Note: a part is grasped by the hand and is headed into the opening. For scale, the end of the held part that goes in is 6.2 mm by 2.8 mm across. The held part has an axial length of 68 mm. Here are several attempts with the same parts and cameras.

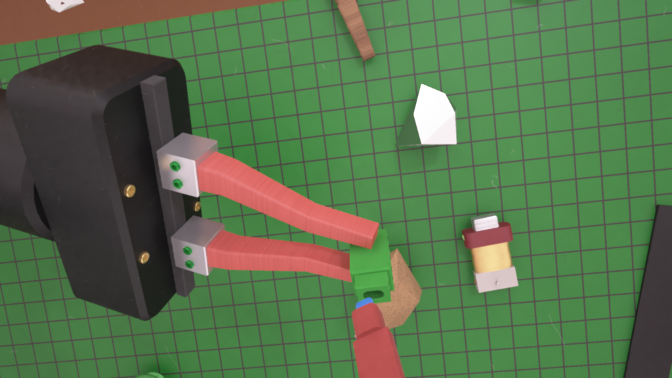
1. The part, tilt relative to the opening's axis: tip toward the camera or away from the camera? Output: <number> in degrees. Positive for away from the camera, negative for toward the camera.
0

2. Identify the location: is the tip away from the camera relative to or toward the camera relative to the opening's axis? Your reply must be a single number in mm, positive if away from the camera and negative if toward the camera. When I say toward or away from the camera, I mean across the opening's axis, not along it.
-1

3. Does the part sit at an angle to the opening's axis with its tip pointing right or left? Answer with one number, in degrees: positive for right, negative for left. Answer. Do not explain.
-8

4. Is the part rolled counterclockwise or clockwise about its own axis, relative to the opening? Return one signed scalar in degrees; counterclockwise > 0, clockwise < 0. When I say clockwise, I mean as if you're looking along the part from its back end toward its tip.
17

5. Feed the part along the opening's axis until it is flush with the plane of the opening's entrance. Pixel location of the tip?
[363, 293]

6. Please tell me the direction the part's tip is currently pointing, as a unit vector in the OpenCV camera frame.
[-0.11, -0.47, 0.87]

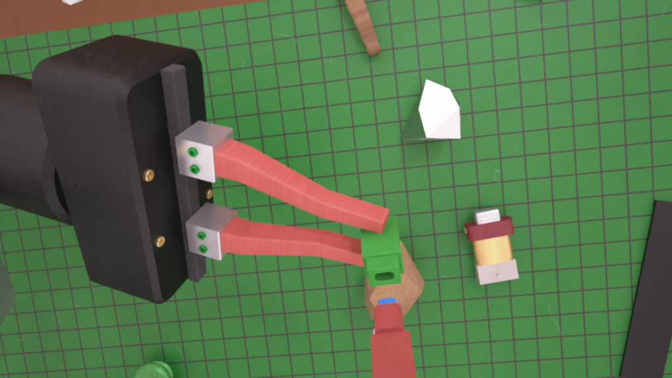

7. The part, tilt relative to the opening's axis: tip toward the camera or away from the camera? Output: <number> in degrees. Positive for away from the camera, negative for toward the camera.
0

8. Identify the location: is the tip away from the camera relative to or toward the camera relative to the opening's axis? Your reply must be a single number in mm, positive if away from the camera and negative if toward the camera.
0

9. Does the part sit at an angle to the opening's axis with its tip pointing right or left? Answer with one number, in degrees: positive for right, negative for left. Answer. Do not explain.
0

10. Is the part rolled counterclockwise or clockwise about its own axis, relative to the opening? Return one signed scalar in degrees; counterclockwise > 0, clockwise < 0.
0

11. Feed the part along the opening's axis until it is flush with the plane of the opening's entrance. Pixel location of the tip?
[384, 277]

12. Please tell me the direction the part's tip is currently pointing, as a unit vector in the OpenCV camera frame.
[0.03, -0.49, 0.87]

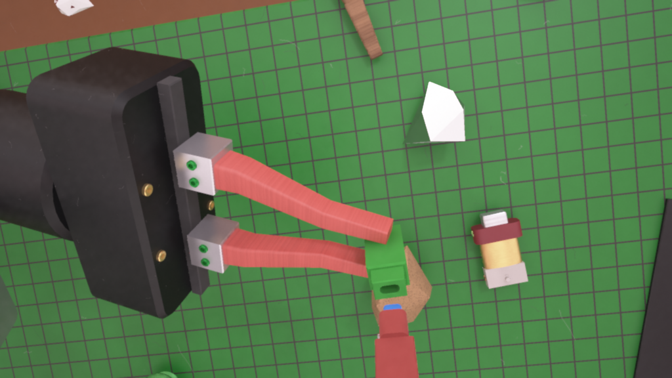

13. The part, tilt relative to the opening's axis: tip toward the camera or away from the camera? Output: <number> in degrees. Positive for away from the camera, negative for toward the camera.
3

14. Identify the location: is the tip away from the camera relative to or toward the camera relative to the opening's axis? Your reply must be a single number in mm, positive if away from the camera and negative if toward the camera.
2

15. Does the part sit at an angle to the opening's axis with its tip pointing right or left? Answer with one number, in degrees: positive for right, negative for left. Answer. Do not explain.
2

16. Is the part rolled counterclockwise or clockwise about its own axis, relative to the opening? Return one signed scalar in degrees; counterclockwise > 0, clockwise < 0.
-2

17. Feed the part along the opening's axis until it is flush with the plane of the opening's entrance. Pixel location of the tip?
[390, 293]

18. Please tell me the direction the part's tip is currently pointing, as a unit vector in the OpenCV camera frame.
[0.06, -0.45, 0.89]

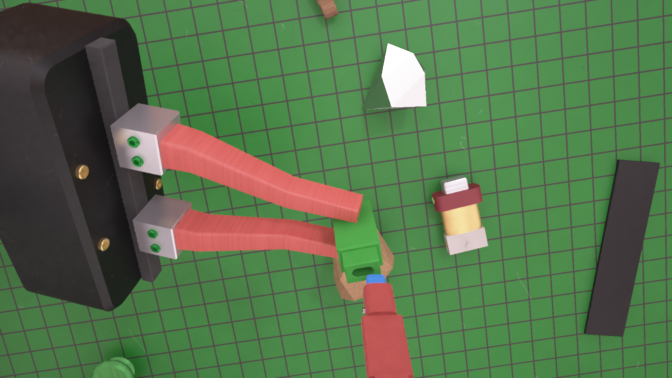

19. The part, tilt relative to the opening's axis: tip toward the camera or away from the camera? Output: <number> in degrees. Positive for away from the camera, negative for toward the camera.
-5

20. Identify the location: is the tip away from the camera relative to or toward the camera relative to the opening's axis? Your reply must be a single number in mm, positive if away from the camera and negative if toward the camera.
1

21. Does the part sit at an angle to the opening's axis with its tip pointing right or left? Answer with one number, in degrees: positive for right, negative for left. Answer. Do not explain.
3

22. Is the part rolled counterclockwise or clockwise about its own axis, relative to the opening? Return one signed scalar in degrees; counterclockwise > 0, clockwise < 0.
-11

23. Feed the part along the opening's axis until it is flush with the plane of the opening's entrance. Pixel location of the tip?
[374, 273]

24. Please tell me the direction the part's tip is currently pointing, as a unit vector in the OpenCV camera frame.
[-0.05, -0.63, 0.77]

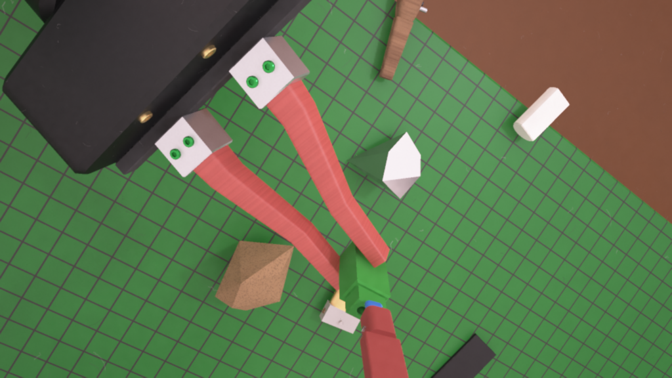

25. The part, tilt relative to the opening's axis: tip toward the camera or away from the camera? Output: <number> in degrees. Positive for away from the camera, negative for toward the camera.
2

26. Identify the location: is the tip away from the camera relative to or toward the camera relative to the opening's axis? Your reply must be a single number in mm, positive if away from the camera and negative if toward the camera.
-4

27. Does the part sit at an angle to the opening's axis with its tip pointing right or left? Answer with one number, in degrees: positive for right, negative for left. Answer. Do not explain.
-3

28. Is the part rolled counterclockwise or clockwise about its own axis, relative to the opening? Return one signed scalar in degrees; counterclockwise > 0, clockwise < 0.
13

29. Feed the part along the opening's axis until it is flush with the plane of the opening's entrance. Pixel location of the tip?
[373, 303]

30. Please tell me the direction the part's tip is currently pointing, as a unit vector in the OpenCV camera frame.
[-0.06, -0.47, 0.88]

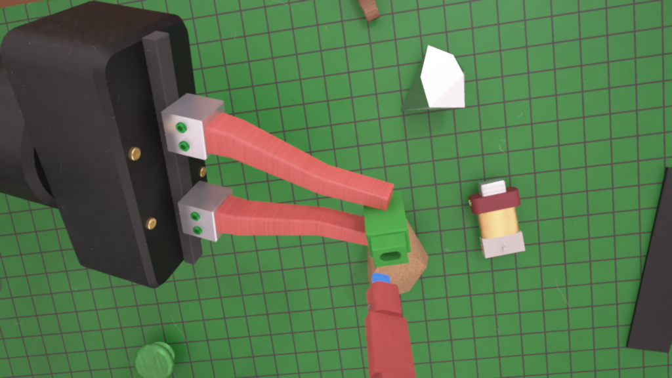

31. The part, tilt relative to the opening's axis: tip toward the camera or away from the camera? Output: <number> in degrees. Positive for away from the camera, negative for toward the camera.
-7

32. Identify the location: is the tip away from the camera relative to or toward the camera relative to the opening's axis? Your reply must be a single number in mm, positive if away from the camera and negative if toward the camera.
1

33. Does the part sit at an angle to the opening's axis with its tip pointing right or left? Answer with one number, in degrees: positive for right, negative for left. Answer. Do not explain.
-1

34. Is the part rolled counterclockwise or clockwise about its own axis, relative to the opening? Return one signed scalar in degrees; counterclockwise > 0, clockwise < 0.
-30

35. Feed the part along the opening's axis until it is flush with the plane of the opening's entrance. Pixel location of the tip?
[378, 259]

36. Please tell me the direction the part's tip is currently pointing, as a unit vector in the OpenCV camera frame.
[-0.02, -0.64, 0.77]

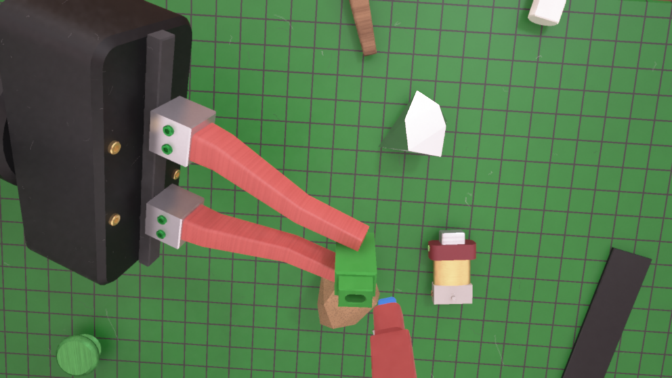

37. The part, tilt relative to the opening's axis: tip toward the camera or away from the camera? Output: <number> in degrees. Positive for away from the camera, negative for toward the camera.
1

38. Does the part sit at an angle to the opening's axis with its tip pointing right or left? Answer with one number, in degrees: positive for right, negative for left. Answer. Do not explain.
0

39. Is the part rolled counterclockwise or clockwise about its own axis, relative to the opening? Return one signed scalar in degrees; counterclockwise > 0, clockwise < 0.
17

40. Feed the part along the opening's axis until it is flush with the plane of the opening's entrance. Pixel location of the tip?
[386, 299]

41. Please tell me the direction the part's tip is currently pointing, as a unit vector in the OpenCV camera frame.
[0.03, -0.49, 0.87]

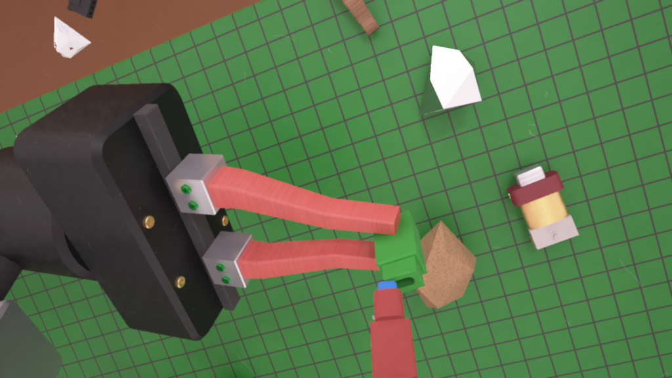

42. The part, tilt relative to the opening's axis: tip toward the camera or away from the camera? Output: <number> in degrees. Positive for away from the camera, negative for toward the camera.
-4

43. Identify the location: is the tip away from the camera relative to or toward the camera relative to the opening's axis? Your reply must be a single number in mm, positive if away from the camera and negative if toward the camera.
-1

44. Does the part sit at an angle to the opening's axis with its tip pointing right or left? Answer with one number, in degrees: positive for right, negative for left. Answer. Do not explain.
0

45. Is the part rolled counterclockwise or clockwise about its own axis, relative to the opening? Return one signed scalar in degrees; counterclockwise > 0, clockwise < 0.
-14

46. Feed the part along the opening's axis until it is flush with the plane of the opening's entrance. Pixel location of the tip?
[386, 282]

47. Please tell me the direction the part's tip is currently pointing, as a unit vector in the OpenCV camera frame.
[0.02, -0.59, 0.81]
